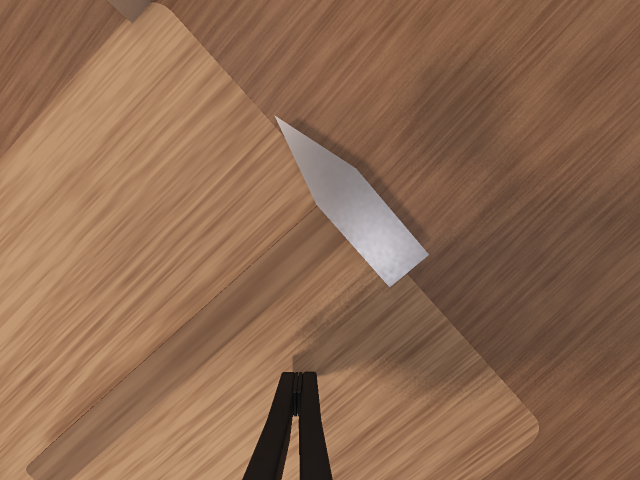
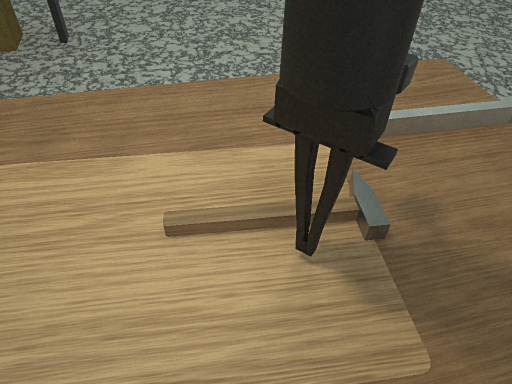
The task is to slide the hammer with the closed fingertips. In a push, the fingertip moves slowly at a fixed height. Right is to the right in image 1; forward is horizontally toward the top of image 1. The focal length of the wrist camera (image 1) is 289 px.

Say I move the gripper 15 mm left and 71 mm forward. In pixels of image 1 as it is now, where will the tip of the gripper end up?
(262, 234)

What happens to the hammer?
It slides, and turns clockwise by about 35° (seen from above).
